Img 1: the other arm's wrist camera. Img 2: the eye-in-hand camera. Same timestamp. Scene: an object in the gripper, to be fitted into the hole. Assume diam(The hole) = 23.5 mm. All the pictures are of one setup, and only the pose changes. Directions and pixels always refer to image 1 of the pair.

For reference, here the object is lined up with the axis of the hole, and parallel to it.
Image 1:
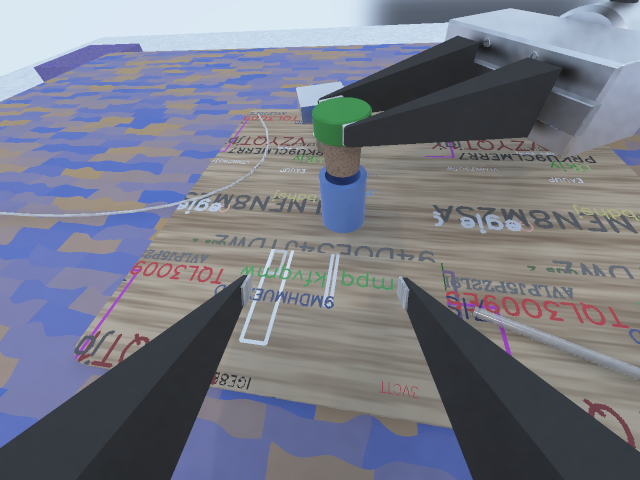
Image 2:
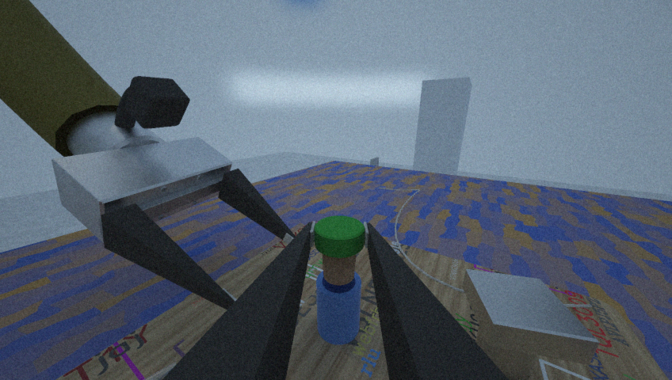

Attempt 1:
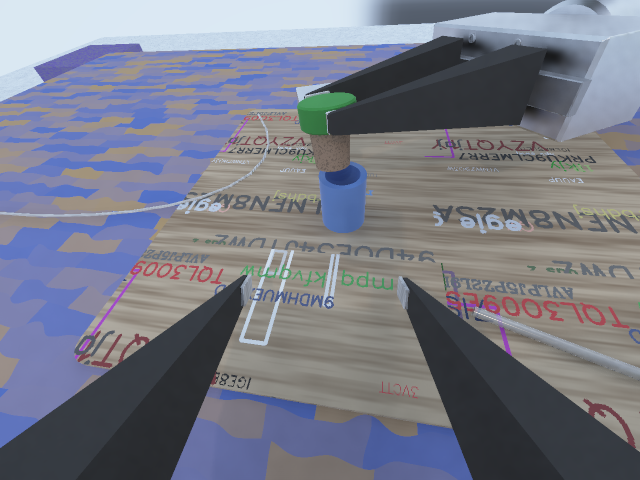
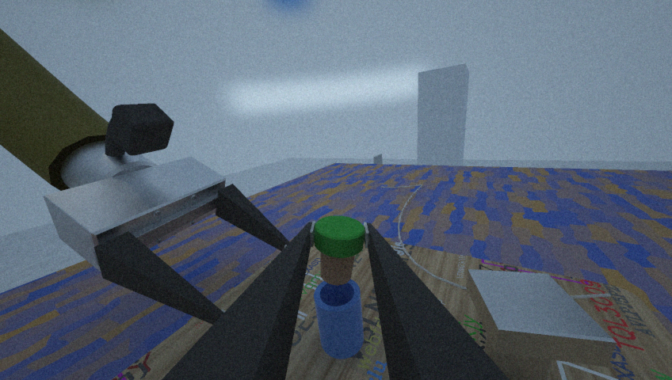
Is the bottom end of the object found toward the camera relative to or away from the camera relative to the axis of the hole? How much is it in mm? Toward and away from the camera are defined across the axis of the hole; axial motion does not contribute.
2.3 mm toward

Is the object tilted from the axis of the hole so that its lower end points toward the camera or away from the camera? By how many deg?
9° toward

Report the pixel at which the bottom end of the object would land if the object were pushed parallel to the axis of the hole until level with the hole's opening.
(333,176)

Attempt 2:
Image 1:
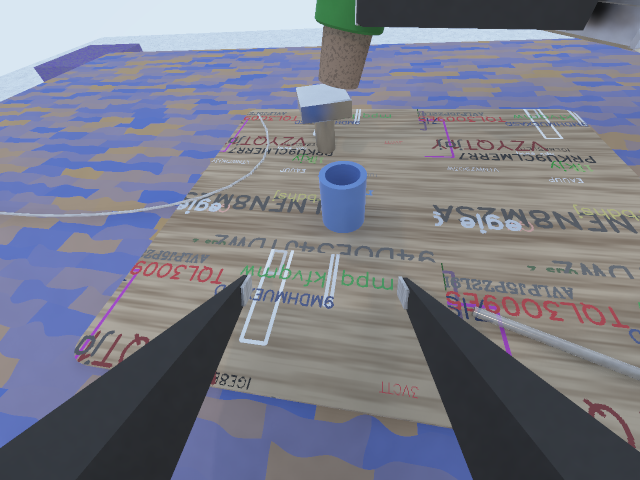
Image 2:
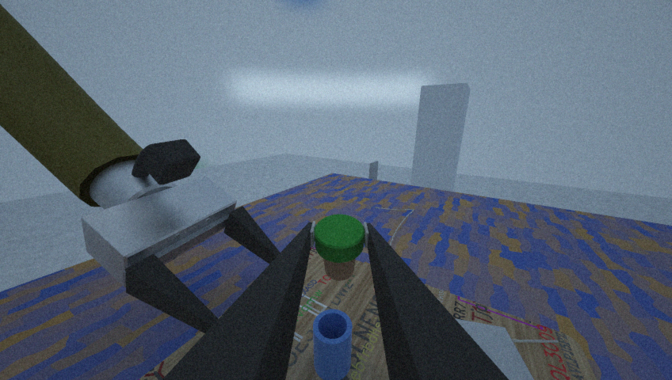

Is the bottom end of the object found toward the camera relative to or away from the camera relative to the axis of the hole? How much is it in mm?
4.9 mm away

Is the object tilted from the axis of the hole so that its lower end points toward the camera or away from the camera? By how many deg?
5° toward

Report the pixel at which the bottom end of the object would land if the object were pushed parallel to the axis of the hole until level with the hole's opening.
(340,170)

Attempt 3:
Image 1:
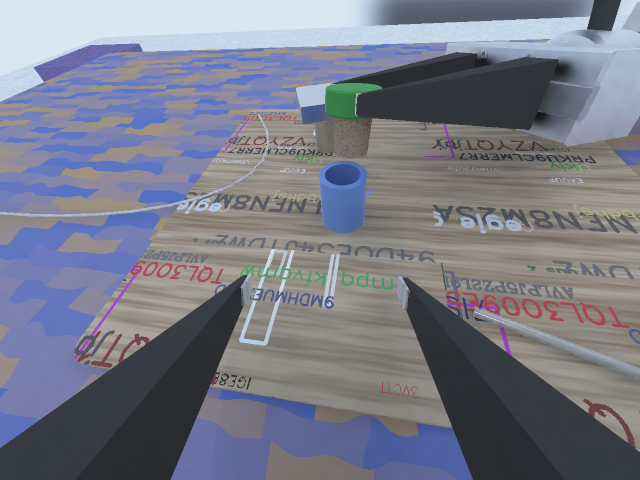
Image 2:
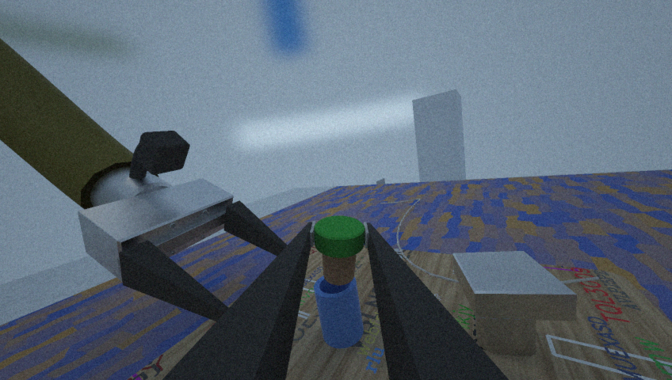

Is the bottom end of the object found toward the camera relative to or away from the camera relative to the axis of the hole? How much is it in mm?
7.6 mm away

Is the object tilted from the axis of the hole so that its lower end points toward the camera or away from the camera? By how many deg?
12° toward

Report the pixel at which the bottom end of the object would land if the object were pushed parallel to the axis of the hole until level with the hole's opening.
(350,167)

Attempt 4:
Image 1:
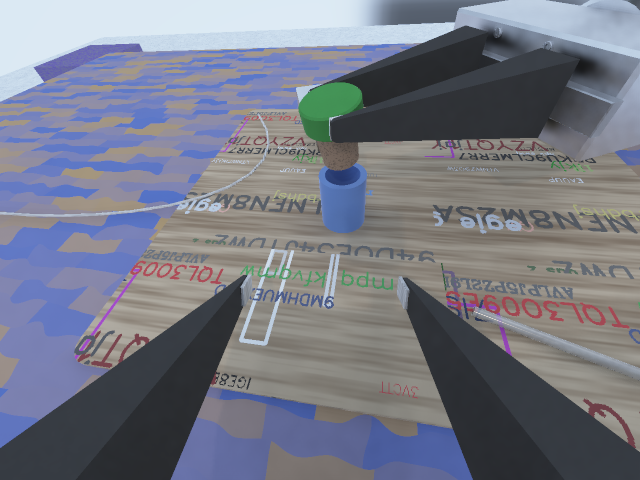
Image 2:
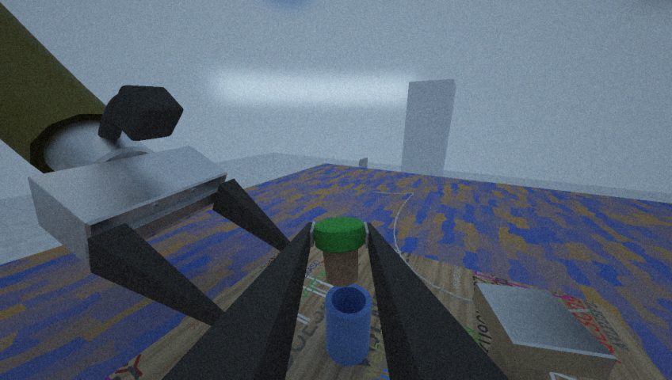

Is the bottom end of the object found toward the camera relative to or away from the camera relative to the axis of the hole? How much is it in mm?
5.1 mm toward

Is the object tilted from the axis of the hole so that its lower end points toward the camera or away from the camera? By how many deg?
8° away

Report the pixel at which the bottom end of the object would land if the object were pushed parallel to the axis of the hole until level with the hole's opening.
(341,179)

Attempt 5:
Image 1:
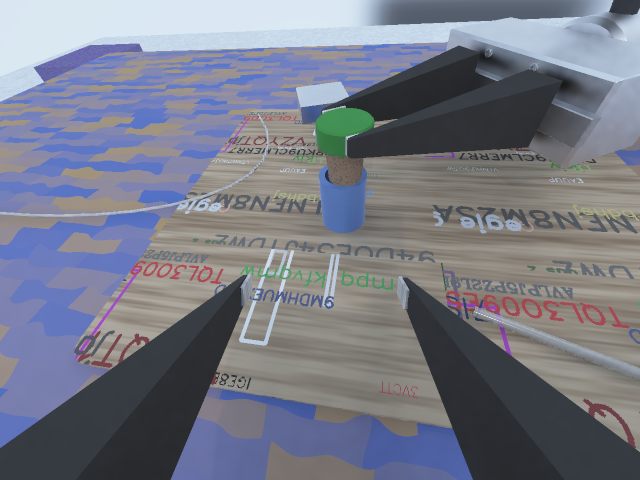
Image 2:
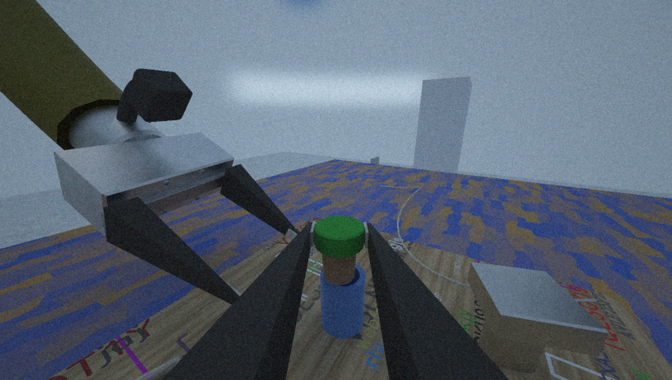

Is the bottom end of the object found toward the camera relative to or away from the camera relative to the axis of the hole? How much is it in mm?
2.4 mm toward

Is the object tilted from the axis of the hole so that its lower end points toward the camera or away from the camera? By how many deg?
0°

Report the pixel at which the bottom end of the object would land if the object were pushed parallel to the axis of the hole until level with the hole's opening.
(345,176)
